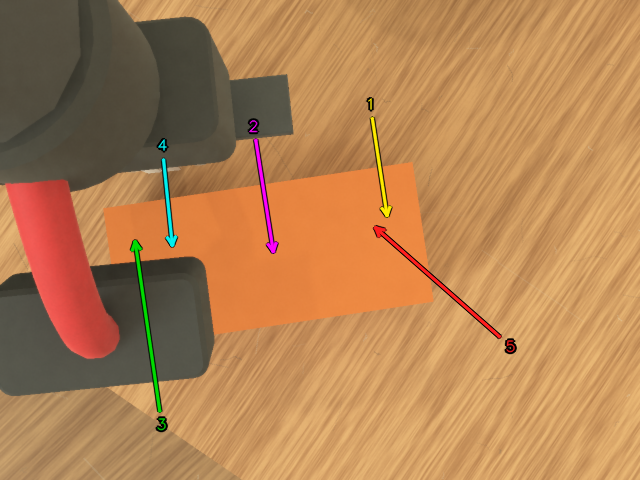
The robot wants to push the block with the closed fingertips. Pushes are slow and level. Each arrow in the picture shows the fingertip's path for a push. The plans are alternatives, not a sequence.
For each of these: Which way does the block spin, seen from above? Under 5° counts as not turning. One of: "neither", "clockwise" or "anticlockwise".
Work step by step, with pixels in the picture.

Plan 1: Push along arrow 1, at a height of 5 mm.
Center of mass: [271, 255]
Path: [372, 118] to [387, 215]
Looking along the push, its line passes 52 mm left of the center of mass.
Pushing on the left turns it clockwise.
Answer: clockwise

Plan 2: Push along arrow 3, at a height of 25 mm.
Center of mass: [271, 255]
Path: [159, 410] to [135, 241]
Looking along the push, its line passes 55 mm left of the center of mass.
Pushing on the left turns it clockwise.
Answer: clockwise
